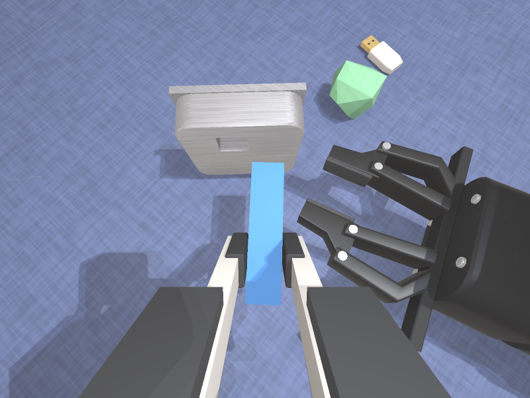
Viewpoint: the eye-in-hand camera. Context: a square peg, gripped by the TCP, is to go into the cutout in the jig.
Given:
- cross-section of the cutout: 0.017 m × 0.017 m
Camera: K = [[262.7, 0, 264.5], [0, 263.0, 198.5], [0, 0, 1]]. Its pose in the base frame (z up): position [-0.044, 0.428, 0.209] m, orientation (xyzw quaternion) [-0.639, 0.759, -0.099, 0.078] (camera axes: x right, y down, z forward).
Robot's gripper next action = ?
Tilt the square peg's tail end 4° right and 2° toward the camera, pivoting on its tip. Move the square peg 19.1 mm left and 2.4 mm away from the camera. Then slide it straight in.

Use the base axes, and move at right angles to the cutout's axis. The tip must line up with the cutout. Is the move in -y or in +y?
+y

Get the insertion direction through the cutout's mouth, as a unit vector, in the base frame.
[0.99, -0.13, 0.00]

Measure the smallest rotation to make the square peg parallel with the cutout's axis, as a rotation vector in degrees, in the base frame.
[0, 2, 4]

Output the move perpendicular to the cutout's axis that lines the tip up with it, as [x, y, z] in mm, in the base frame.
[2.6, 19.0, -1.7]

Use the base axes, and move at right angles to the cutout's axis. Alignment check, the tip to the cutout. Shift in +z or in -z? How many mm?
1.7 mm -z

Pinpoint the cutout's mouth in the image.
[233, 144]

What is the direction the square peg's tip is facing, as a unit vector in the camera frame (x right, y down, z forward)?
[0.04, -0.98, 0.22]

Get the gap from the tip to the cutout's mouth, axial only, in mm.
15.4

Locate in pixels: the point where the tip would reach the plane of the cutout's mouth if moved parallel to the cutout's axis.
[266, 142]
